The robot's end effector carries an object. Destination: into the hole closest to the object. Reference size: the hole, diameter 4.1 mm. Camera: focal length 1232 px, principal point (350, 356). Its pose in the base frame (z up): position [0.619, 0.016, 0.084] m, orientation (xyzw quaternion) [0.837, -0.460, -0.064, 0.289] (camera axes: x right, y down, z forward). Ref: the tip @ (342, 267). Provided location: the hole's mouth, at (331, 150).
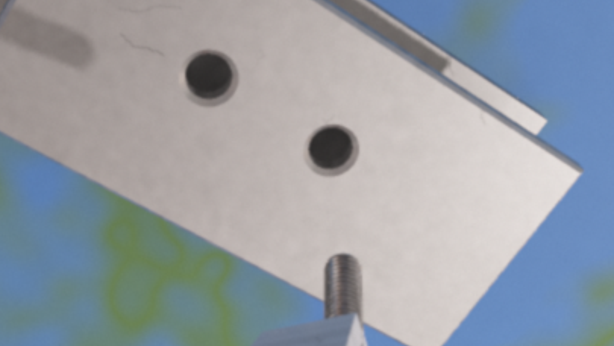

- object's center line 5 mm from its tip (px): (343, 304)
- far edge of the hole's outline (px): (337, 170)
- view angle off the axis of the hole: 25°
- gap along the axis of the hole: 18 mm
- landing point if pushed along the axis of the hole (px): (312, 171)
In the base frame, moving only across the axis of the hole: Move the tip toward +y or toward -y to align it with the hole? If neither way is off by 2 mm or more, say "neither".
neither
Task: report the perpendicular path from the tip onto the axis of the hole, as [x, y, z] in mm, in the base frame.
[2.6, -0.3, 0.0]
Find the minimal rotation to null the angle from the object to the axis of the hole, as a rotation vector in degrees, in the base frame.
[5, 8, 0]
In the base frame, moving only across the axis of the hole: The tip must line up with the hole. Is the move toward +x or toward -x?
+x
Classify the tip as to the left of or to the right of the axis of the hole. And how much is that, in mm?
left, 2 mm
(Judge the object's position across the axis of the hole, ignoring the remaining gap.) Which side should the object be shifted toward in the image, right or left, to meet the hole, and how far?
Right, 2 mm
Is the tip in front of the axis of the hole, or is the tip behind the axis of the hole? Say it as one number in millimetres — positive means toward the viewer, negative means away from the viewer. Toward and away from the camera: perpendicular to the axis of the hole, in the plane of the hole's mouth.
-1
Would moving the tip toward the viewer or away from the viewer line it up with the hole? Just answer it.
toward
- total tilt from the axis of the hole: 9°
